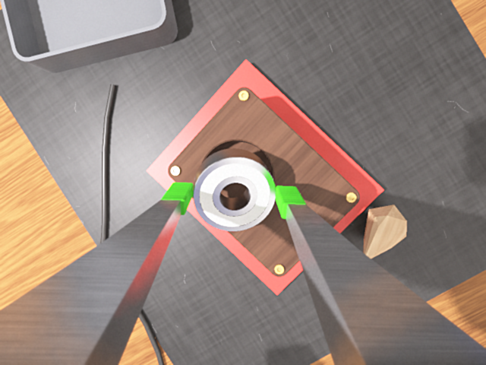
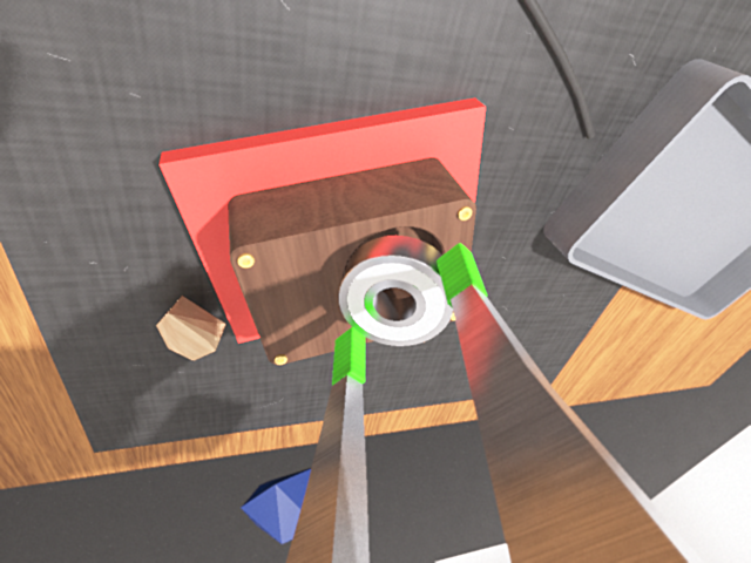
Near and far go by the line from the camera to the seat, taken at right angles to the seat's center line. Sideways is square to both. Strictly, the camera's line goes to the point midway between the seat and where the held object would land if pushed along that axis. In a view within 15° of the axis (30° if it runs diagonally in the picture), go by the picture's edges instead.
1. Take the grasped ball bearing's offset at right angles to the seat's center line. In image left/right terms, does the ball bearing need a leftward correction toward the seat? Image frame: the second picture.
No

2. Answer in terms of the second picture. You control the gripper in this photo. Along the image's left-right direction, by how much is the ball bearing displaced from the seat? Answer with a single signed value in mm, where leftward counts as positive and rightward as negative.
+0.8 mm

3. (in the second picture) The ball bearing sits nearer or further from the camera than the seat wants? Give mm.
Nearer, 4.0 mm.

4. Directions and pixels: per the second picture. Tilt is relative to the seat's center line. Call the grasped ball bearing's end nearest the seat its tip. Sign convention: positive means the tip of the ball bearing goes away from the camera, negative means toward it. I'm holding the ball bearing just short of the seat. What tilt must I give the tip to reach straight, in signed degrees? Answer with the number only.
-14

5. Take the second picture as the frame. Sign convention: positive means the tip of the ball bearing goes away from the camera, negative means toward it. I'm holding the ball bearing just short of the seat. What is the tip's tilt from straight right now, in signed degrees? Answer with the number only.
14

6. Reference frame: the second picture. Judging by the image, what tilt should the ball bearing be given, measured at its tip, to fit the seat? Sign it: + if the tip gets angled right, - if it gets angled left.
-19°
